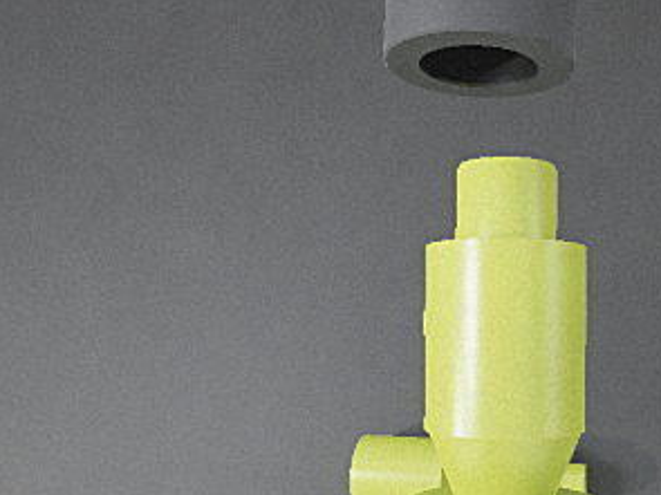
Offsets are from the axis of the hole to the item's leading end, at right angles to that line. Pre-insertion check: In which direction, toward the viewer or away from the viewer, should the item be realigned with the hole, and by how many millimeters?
Toward the viewer, 2 mm
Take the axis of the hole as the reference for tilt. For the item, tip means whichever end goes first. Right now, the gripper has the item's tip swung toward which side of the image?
Left
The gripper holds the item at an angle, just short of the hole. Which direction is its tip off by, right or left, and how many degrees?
Left, 2.0 degrees
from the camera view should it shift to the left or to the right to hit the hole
to the left
